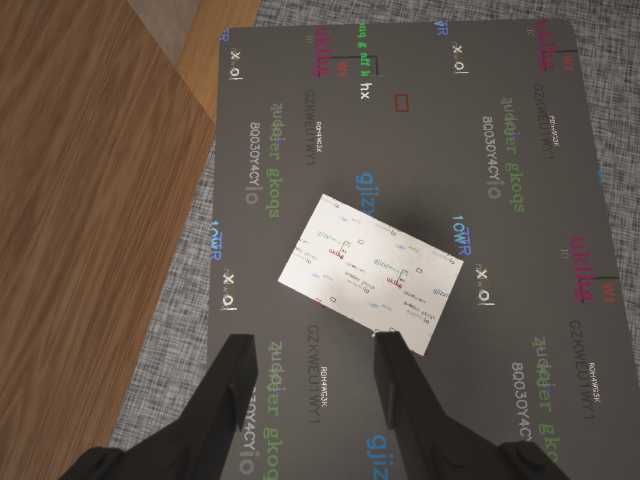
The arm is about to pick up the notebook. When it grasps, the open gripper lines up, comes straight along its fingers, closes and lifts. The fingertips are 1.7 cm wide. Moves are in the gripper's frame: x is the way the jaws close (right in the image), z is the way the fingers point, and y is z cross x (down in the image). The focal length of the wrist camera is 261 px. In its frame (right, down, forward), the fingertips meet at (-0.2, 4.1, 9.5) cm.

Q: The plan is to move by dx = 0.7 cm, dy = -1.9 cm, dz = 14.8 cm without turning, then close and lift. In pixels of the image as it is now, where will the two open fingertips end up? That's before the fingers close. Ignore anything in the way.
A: (301, 218) and (350, 217)

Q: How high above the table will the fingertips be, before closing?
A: 1.0 cm

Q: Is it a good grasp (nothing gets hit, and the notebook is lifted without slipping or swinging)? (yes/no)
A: no

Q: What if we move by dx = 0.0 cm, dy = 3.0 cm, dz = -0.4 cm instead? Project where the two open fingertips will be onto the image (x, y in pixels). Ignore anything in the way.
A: (261, 427) and (373, 426)

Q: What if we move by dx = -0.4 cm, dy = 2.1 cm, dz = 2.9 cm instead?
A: (266, 348) and (353, 346)
